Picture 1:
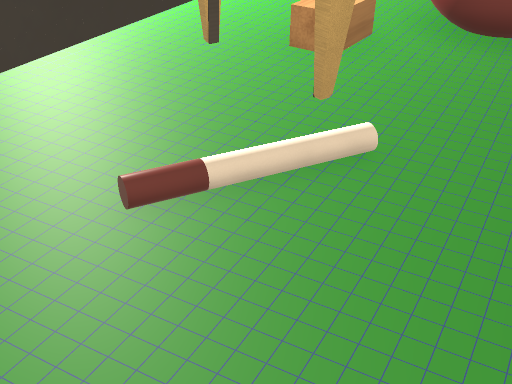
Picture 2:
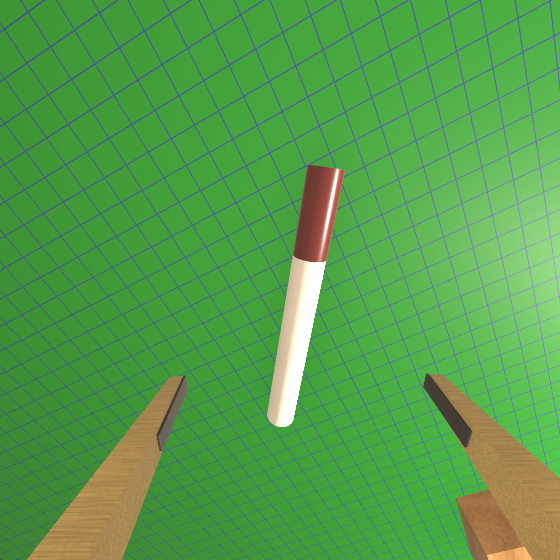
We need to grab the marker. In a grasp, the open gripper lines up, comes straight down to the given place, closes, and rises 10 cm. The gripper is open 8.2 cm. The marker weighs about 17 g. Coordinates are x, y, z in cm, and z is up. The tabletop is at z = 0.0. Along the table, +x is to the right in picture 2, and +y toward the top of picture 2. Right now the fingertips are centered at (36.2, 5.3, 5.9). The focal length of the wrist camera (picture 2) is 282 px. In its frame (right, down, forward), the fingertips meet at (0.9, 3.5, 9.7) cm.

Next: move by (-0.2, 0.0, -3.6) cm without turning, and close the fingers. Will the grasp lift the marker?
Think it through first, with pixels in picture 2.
Open fingertips: (205, 329) and (382, 327)
Their height above the table: 2.4 cm
Way in: clear.
Between the pads: nothing. They close 0.7 cm short of it.
Answer: No.

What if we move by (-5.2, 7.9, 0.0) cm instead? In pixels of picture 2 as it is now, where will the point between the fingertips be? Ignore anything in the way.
(105, 119)
